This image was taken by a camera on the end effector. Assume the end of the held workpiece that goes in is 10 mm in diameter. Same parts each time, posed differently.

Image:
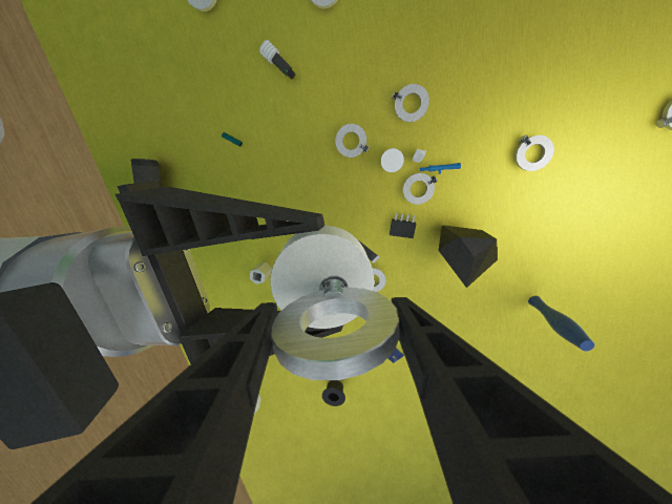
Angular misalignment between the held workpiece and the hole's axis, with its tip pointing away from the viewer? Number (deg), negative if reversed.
0
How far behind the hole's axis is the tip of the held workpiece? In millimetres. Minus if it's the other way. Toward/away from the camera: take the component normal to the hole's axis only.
+0.1
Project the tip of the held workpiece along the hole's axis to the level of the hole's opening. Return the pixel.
[333, 289]

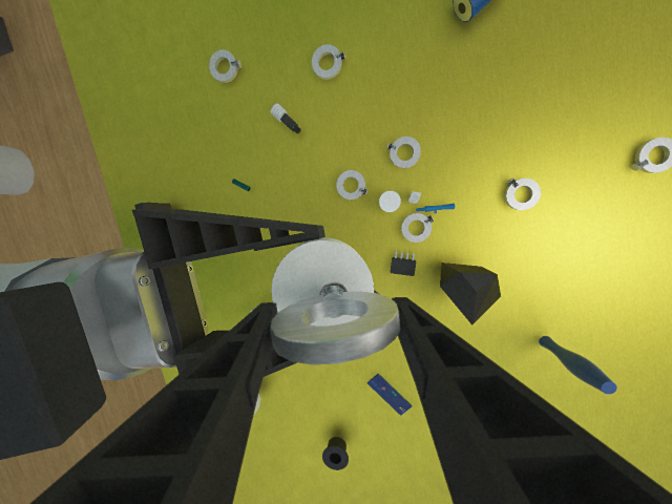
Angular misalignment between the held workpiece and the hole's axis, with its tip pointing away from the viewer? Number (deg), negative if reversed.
0
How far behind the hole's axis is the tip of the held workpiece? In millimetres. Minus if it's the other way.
0.0
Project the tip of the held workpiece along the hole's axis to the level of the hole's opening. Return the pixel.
[333, 296]

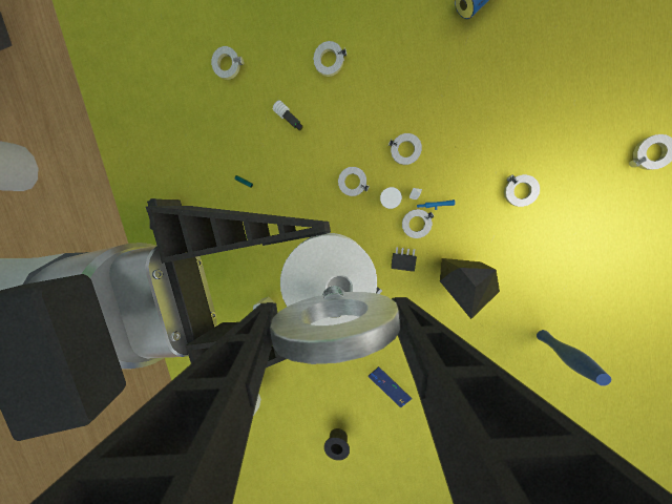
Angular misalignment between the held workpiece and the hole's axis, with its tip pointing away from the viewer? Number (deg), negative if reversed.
+1
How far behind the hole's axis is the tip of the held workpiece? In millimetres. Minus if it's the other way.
+1.5
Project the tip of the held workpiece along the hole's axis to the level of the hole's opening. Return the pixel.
[333, 292]
